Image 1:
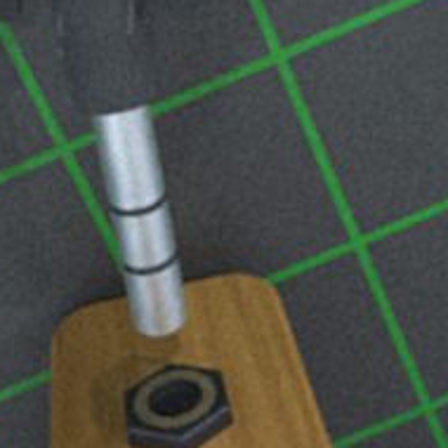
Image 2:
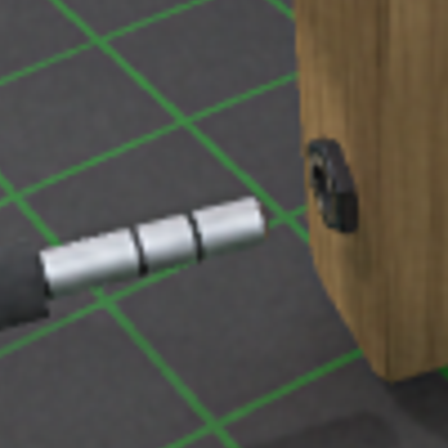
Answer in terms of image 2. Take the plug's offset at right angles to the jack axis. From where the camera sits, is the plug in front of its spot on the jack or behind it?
behind
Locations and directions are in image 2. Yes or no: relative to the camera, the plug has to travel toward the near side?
Yes
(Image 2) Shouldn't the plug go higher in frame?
Yes
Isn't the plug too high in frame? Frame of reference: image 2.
No
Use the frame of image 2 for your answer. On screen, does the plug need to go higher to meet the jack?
Yes
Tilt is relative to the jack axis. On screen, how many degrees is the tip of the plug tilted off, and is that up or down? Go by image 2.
2.2°, down
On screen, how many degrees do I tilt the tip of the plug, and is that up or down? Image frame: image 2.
2.2°, up
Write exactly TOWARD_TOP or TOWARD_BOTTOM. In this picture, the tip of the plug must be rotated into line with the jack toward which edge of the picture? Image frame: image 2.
TOWARD_TOP
